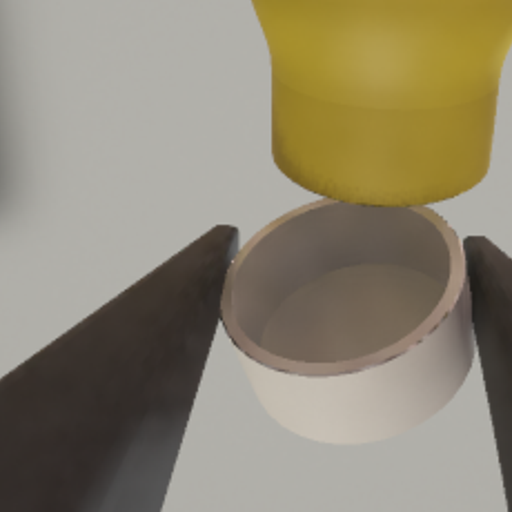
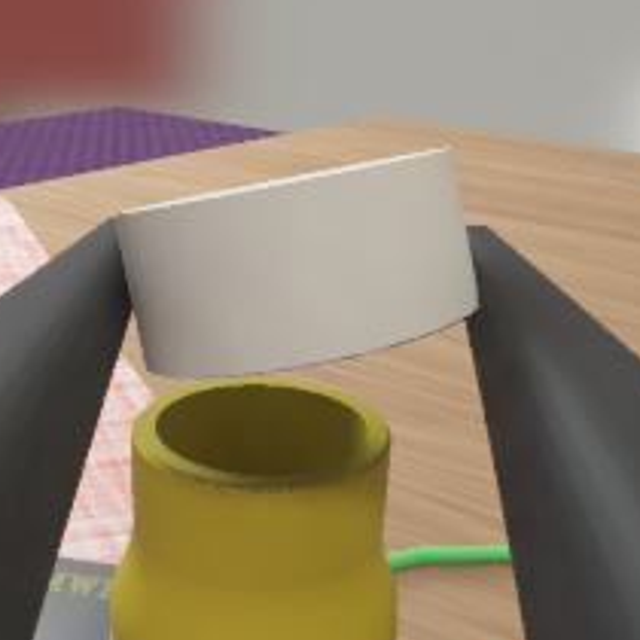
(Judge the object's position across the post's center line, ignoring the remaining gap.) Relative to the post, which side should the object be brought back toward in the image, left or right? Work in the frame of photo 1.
Right
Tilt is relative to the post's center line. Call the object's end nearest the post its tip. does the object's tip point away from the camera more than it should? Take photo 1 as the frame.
no
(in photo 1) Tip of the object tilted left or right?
Left
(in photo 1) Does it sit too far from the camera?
No.
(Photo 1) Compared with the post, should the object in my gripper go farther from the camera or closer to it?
It should go farther from the camera.
